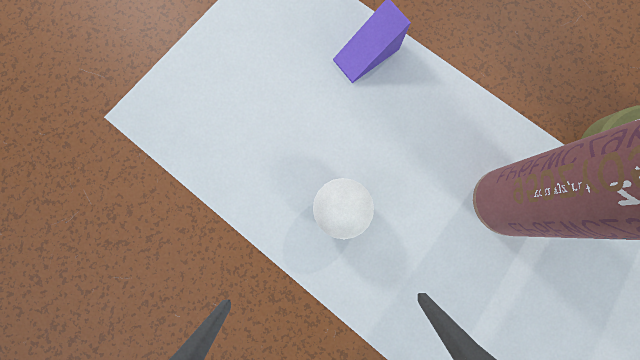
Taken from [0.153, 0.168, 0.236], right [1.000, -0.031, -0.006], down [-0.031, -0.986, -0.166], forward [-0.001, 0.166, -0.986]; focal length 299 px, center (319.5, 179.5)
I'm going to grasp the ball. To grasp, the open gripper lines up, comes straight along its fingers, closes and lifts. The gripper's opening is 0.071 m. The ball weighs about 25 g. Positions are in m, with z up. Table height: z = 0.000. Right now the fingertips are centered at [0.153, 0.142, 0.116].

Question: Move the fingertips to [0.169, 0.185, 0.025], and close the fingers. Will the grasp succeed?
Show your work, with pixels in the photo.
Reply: Open fingertips: [293, 206] and [394, 203]
Their height above the table: 0.025 m
Way in: clear.
The fingers overlap it by 0.018 m from their tips.
Width at the pads: 0.041 m
Once gripped, the pads press on it about 15° from head-on.
Weight: about 25 g
Center of mass: [343, 208]
The pads can hold that.
Answer: Yes
